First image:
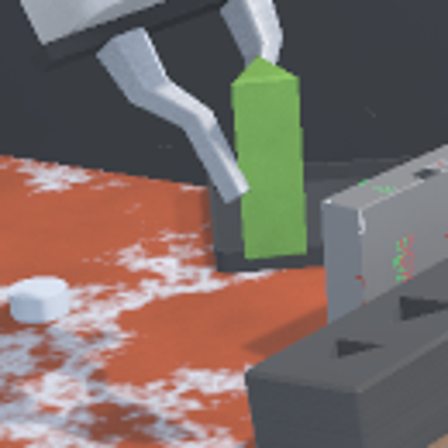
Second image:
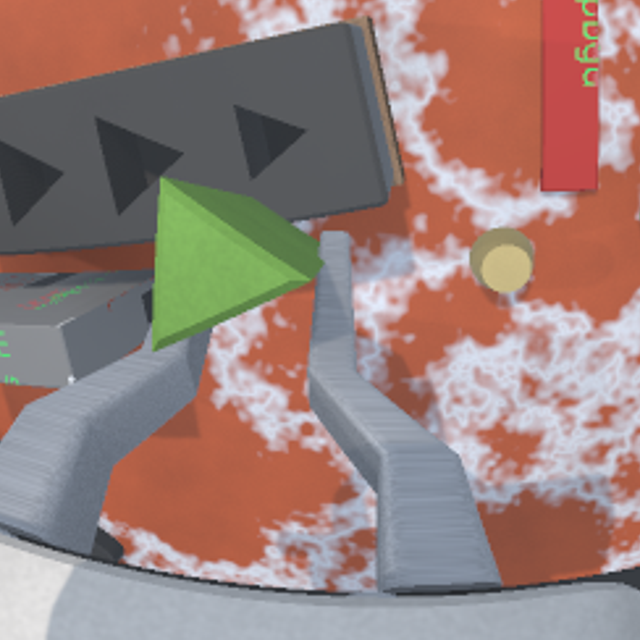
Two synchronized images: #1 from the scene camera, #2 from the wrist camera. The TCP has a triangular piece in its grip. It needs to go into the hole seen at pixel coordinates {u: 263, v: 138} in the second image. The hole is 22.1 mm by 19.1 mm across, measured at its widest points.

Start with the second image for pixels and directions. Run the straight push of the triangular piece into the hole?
No. Tilt the triangular piece's rear end 5.6° left and 15.9° down in the image, pivoting on its tip. Roll it 14.2° counterclockwise, as seen from its rear end. Move the triangular piece 12.0 mm left and 18.3 mm up in the image. Then guide it straight in.
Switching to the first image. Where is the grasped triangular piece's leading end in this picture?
[274, 248]
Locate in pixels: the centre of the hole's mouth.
[349, 348]
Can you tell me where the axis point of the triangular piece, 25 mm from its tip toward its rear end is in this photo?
[270, 186]
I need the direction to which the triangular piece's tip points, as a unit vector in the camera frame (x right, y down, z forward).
[0.00, 0.78, 0.62]
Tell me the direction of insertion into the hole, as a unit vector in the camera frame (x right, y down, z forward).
[0.12, 0.92, 0.39]
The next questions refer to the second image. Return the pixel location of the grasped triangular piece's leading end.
[277, 247]
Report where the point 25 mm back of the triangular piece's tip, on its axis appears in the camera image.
[260, 253]
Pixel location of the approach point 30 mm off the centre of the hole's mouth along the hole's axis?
[232, 158]
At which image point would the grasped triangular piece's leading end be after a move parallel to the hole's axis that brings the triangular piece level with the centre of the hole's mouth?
[307, 204]
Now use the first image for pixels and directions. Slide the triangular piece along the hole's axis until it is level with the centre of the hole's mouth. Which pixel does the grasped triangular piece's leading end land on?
[290, 349]
